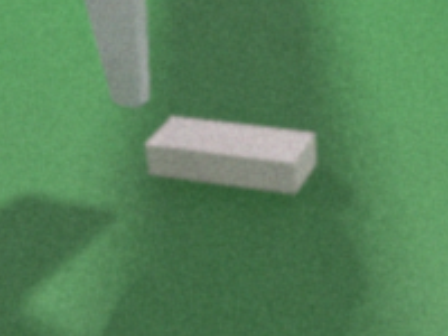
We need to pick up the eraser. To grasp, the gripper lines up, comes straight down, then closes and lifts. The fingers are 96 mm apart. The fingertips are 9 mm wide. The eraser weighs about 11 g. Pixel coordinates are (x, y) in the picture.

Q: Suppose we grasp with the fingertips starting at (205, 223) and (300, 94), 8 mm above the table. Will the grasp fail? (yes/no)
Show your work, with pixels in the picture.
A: Way in: clear.
The fingers overlap it by 4 mm from their tips.
Width at the pads: 21 mm
Once gripped, the pads press on it head-on.
Weight: about 11 g
Center of mass: (231, 153), 10 mm horizontally from the middle of where it's gripped
The pads can hold that.
Answer: no
